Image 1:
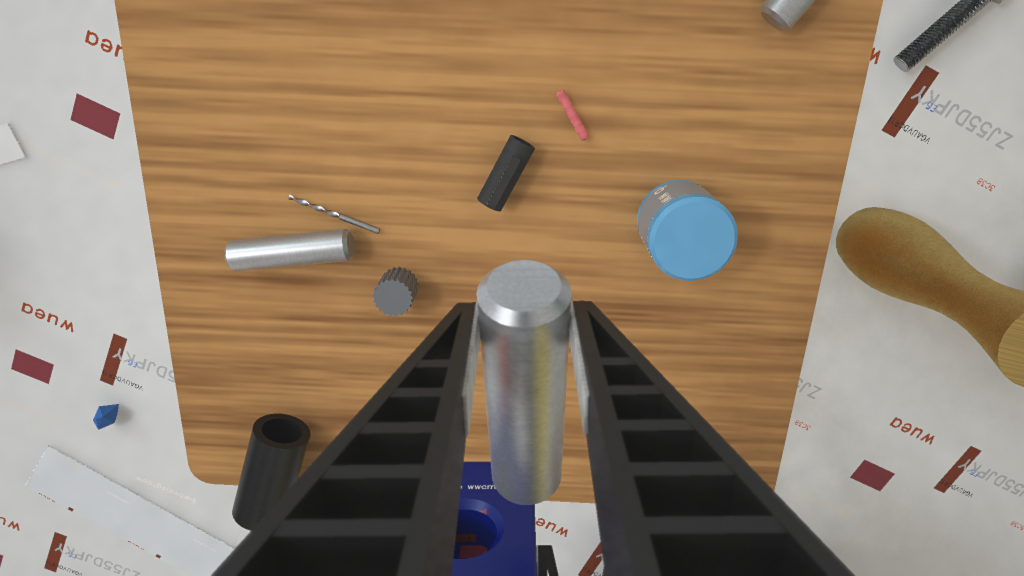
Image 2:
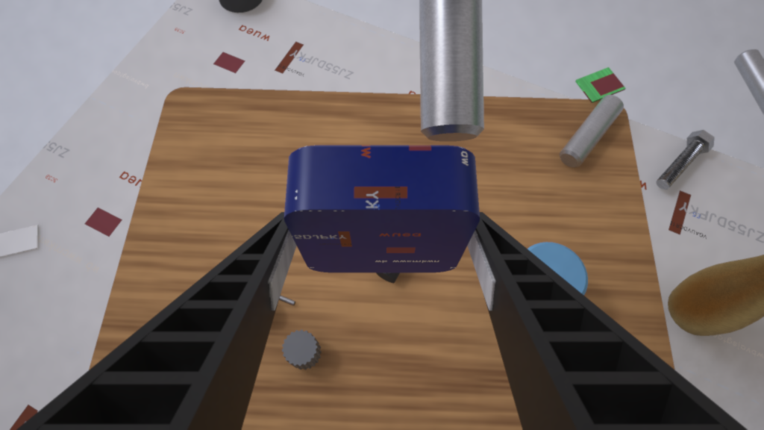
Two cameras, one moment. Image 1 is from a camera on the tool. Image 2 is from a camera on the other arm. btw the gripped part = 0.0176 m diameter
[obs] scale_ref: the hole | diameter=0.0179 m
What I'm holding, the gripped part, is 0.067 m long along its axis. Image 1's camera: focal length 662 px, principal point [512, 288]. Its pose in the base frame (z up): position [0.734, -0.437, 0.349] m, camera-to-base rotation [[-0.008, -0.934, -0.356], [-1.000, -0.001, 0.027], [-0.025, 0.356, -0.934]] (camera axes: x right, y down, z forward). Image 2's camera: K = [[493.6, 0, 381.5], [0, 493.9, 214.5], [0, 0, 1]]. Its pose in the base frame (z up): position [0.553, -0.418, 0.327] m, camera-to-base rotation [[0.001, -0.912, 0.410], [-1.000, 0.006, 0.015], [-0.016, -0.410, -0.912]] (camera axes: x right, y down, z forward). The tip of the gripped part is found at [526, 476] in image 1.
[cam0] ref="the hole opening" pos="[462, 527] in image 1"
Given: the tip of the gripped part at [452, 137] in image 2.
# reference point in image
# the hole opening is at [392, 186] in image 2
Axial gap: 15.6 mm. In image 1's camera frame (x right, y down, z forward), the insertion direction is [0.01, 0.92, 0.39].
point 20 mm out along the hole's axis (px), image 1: [459, 464]
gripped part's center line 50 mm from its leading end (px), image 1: [524, 346]
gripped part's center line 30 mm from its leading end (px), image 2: [450, 31]
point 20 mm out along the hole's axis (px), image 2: [392, 122]
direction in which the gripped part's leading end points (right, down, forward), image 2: [0.01, 1.00, -0.02]
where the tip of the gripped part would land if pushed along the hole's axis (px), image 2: [455, 187]
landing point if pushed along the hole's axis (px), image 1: [526, 524]
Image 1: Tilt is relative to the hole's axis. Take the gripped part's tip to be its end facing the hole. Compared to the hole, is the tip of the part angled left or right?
Right.
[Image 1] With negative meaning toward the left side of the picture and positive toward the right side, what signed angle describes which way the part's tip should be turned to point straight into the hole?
-2°
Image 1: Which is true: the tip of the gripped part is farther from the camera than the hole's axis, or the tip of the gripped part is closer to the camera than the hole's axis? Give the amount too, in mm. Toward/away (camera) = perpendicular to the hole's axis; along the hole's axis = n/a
0.0 mm
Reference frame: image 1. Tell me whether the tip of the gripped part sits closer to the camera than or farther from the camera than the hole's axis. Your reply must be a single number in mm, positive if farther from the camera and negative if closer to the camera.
0.0
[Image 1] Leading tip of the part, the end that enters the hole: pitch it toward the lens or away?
Toward the lens
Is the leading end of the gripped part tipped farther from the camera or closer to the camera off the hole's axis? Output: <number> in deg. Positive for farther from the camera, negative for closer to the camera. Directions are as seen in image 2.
21
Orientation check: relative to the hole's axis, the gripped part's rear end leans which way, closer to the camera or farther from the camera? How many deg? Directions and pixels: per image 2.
closer, 21 degrees
